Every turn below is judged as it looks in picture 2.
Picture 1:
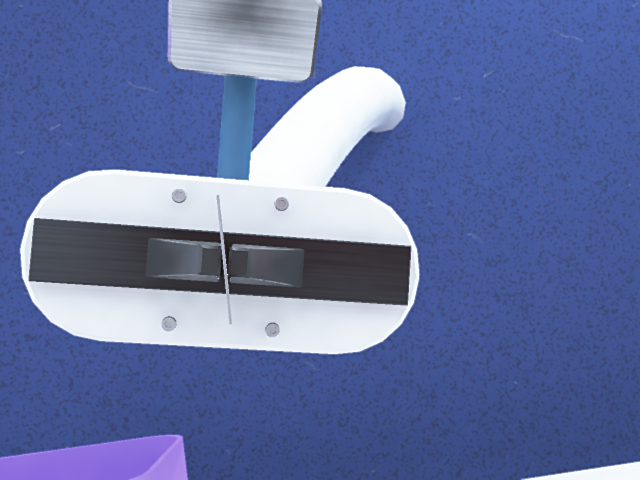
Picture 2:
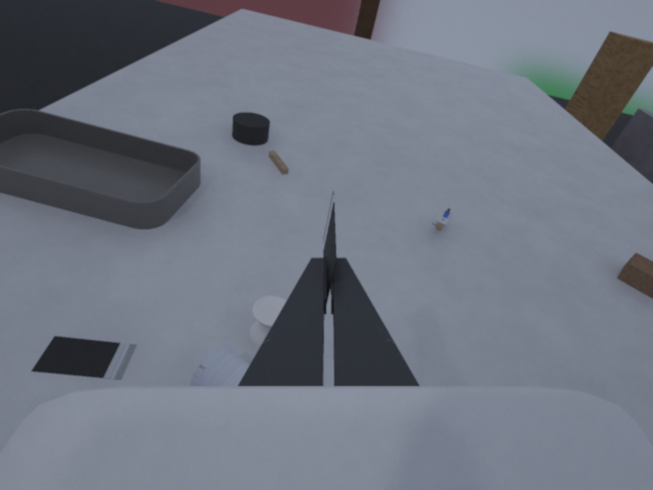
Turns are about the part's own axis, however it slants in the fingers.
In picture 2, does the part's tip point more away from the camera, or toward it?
Away
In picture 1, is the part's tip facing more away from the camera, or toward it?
Toward
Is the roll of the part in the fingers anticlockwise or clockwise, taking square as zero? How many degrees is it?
Clockwise, 10.0 degrees
